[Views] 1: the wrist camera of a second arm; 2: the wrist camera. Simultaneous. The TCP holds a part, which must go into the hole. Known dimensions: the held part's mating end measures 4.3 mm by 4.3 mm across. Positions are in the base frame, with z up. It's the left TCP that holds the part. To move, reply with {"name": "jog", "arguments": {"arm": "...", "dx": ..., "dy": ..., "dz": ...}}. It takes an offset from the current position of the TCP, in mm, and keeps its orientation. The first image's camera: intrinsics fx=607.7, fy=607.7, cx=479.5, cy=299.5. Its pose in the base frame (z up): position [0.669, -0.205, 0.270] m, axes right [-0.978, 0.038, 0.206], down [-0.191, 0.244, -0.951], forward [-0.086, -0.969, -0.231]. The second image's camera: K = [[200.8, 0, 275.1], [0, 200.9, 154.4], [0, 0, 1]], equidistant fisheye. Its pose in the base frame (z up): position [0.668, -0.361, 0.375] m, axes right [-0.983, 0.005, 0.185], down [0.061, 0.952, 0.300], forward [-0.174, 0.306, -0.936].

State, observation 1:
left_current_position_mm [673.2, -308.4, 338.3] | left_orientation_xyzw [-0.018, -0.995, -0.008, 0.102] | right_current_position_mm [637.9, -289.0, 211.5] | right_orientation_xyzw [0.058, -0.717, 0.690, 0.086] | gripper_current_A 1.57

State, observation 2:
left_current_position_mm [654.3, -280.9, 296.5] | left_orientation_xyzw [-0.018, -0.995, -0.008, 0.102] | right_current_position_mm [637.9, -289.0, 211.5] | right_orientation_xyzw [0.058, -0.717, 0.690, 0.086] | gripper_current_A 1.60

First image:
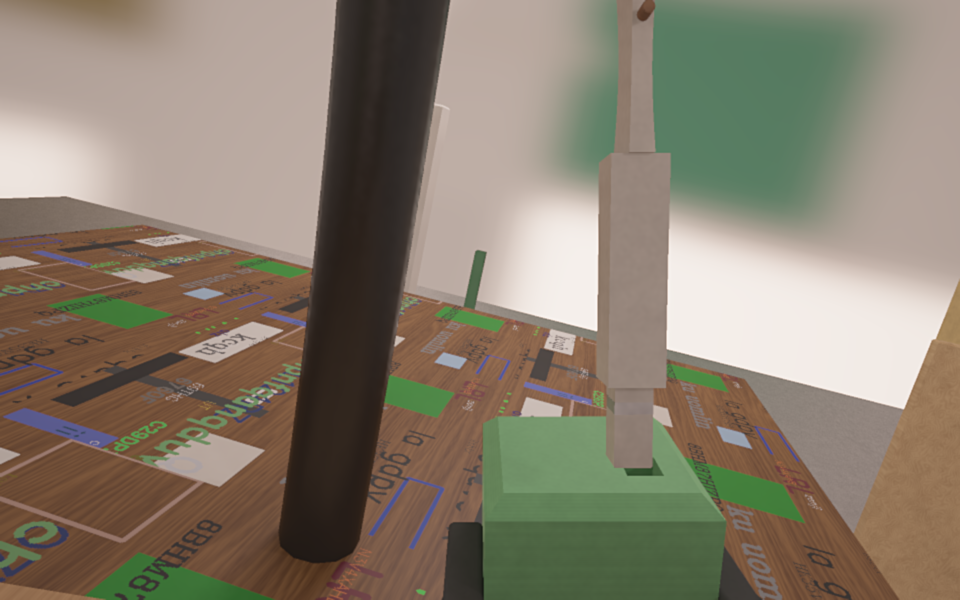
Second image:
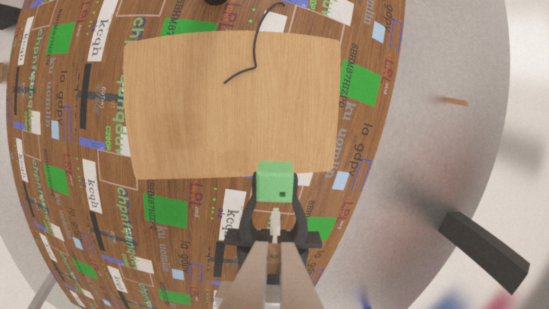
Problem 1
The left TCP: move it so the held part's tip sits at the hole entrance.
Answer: {"name": "jog", "arguments": {"arm": "left", "dx": -6.5, "dy": -11.1, "dz": -5.7}}
